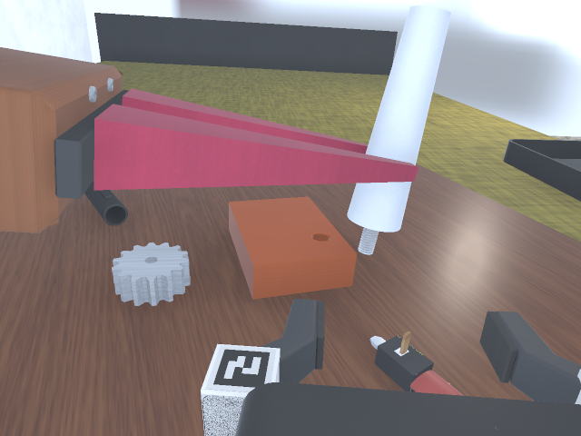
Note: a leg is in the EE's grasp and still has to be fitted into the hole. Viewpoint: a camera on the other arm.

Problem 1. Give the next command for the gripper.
Swing the leg's tail end 6 degrees left and 6 degrees towards the camera, pivoting on its tip. Move the leg 0.024 m left and 0.016 m away from the camera. Then slide it straight in.
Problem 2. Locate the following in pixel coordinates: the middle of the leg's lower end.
(365, 251)
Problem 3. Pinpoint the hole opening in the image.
(320, 236)
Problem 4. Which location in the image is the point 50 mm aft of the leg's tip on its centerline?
(391, 153)
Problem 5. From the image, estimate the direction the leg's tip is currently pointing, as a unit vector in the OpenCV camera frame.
[-0.18, 0.92, 0.35]
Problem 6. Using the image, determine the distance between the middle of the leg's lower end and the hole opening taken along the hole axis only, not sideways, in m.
0.004 m
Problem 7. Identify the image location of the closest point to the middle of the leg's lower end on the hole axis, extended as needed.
(321, 230)
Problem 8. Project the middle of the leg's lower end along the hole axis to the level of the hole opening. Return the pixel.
(364, 257)
